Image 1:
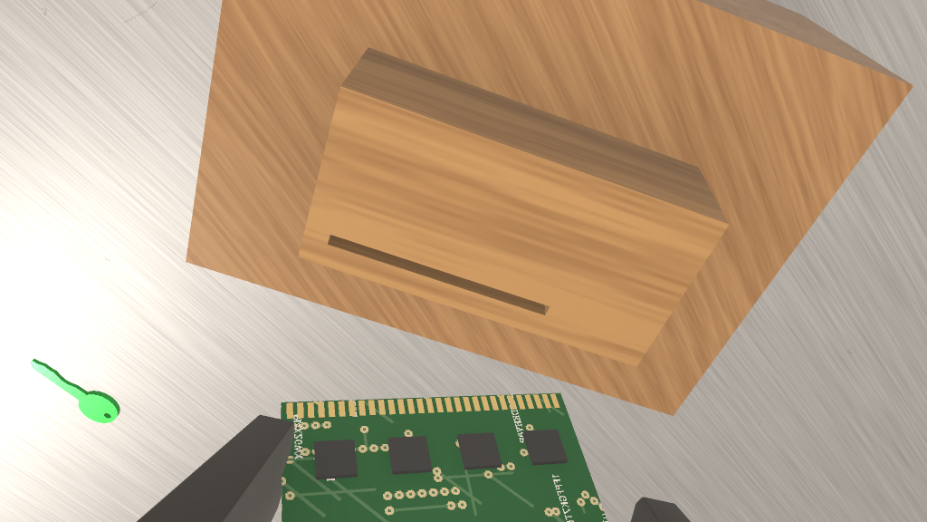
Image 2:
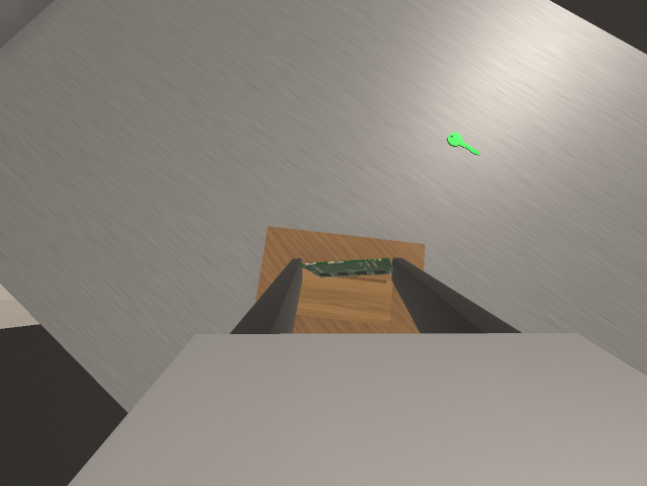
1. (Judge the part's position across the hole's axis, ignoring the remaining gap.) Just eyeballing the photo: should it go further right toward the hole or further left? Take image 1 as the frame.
It should go further left.
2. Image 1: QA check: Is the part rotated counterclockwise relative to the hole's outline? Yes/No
Yes
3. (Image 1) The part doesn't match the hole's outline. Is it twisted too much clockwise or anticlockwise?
anticlockwise
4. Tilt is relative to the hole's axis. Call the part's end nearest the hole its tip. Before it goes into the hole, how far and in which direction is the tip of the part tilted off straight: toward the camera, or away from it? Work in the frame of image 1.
9° toward the camera
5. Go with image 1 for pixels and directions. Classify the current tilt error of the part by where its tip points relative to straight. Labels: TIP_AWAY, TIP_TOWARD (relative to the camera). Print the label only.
TIP_TOWARD
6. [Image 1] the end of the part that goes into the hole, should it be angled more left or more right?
right
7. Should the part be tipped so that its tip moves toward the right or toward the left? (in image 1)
Its tip should move toward the right.
